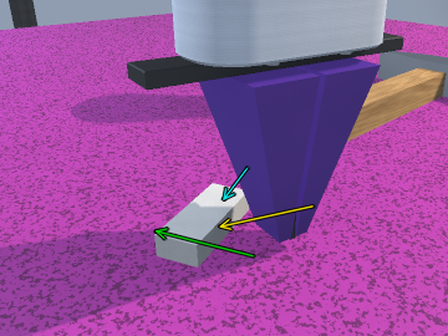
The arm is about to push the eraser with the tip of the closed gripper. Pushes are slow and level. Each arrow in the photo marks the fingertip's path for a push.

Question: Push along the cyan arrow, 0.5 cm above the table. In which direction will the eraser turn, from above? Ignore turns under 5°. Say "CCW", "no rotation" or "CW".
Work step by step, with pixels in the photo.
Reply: The push goes from (247, 167) to (224, 199).
In the photo, it goes mostly down.
The center of mass is at (206, 221).
The push's line passes through the center of mass.
Pushing down, through the center of mass, slides it with almost no turn.
Answer: no rotation
